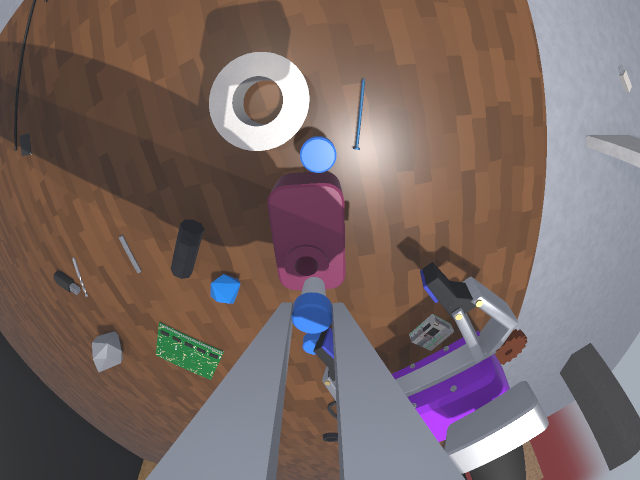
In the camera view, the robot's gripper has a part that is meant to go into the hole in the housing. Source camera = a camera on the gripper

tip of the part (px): [314, 285]
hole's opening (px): [306, 266]
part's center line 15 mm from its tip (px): [313, 303]
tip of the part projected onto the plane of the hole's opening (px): [314, 267]

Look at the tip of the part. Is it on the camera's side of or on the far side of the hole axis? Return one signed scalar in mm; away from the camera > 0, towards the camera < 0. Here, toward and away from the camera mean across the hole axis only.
0.2

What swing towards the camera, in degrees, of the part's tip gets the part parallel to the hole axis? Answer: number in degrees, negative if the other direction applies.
2

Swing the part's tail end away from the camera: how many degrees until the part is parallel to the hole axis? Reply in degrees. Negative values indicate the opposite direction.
2

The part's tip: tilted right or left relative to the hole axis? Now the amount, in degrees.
1° right

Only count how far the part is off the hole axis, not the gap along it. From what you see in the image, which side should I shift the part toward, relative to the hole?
The left

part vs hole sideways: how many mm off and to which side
4.8 mm, right
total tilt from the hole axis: 2°
